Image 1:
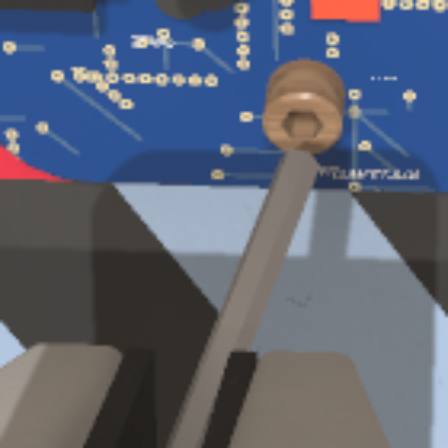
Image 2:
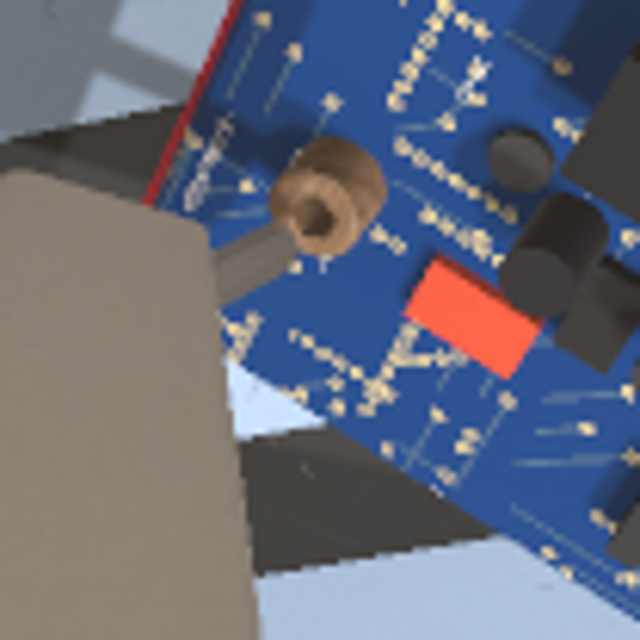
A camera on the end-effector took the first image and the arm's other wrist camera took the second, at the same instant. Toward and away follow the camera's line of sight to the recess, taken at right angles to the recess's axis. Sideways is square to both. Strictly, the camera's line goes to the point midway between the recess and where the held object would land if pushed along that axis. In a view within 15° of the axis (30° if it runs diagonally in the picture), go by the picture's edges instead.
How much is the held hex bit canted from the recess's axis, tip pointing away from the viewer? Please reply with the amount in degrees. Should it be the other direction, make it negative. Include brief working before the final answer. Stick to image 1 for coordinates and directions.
Tip at (301, 160)
20 mm back along its center line: (230, 343)
If it were straight, that would be at (283, 320)
The difference has a component of 35.6 px away from the viewer
At about 9.05 px/mm, that's 35.6 / 9.05 = 3.9 mm
Its back end leans asin(3.9 / 20) = 11° that way, so its tip points toward the viewer
=> -11
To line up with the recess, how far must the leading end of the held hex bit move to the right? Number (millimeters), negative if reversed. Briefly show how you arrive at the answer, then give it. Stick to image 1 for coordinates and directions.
Tip at (301, 160), recess at (302, 126)
Gap along the axis ≈ 4.2 mm
Pushed straight in, it lands at (304, 130)
Its miss has a component of 2.6 px to the right
Scale that way ≈ 11.37 px/mm
Offset = 2.6 / 11.37 = 0.2 mm
=> -0.2
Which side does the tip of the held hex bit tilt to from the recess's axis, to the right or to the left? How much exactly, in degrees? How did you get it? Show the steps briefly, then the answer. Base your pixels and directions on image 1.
Tip at (301, 160)
20 mm back along its center line: (230, 343)
If it were straight, that would be at (283, 320)
The difference has a component of 51.3 px to the left
At about 12.68 px/mm, that's 51.3 / 12.68 = 4.0 mm
Its back end leans asin(4.0 / 20) = 12° that way, so its tip points to the right
=> right, 12°
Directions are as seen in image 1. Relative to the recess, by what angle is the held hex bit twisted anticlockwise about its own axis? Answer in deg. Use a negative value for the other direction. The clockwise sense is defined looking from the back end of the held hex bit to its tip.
0
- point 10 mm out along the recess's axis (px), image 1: (294, 199)
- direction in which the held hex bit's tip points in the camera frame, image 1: [0.24, -0.76, 0.61]
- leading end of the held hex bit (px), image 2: (279, 246)
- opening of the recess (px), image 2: (311, 217)
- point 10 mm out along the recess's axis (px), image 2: (247, 294)
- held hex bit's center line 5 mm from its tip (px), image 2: (242, 265)
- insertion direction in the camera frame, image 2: [0.35, -0.50, 0.79]
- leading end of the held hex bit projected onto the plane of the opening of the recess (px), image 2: (304, 215)
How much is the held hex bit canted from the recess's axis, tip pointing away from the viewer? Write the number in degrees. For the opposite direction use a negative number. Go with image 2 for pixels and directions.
11
